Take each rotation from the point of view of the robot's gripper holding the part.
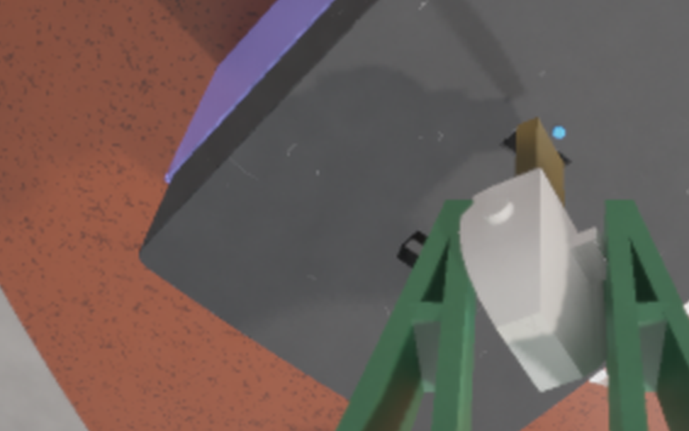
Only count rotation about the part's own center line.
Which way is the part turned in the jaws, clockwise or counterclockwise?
Counterclockwise
